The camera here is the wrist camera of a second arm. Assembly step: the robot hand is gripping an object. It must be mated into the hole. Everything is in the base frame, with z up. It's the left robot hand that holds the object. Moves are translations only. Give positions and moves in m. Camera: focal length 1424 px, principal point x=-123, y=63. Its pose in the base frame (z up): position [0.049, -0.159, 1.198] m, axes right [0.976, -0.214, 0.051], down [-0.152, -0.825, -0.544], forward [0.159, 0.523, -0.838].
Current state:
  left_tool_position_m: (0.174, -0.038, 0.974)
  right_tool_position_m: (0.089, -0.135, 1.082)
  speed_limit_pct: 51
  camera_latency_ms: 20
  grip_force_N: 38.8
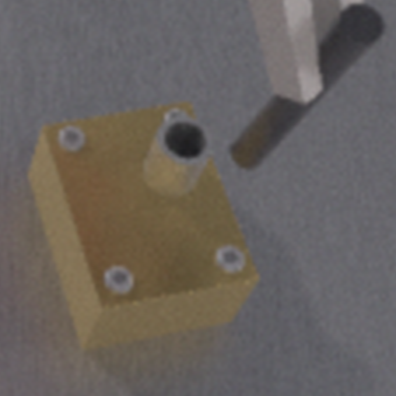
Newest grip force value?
38.8 N

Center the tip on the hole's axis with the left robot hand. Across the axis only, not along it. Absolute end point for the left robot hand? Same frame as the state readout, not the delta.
(0.167, -0.027, 0.974)

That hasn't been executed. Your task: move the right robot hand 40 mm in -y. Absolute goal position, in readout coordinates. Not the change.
(0.089, -0.175, 1.082)
